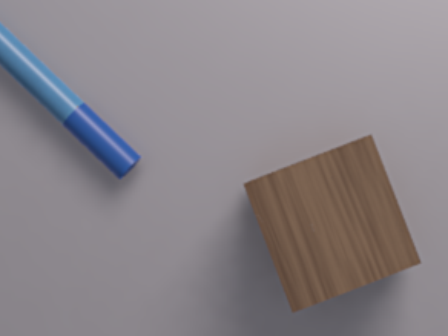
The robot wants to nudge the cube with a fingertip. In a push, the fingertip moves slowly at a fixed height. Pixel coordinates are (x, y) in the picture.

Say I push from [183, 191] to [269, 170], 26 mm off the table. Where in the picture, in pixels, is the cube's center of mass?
[330, 219]

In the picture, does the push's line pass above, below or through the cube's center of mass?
Above it

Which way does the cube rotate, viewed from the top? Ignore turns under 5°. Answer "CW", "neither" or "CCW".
CW
